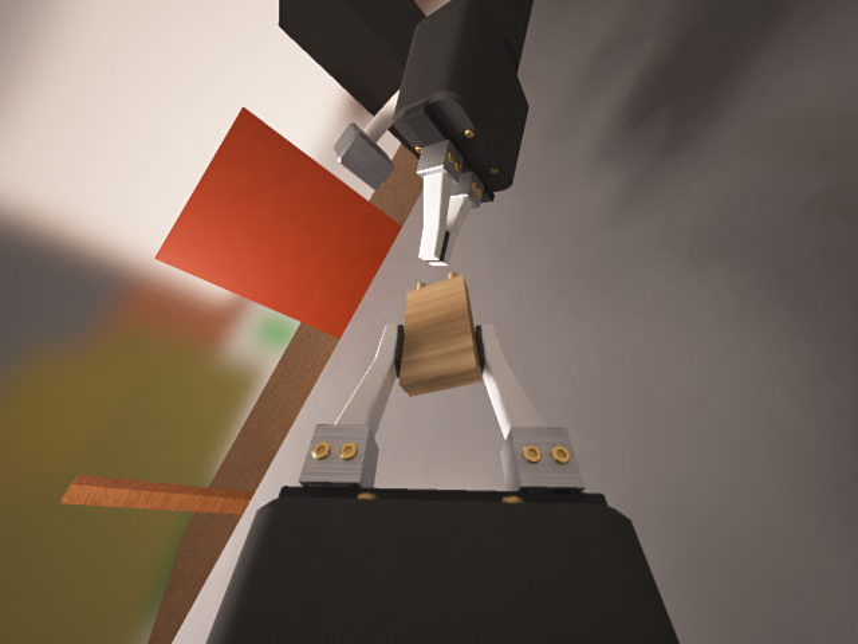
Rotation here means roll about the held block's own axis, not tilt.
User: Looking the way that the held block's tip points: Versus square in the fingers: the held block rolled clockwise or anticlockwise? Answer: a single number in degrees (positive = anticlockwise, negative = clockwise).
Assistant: 20

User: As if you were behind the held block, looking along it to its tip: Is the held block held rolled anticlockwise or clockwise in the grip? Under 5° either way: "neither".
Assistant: Anticlockwise

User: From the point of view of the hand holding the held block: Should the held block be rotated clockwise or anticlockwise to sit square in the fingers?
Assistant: Clockwise

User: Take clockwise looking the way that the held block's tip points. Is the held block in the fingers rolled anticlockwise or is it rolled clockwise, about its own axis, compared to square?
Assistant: Anticlockwise
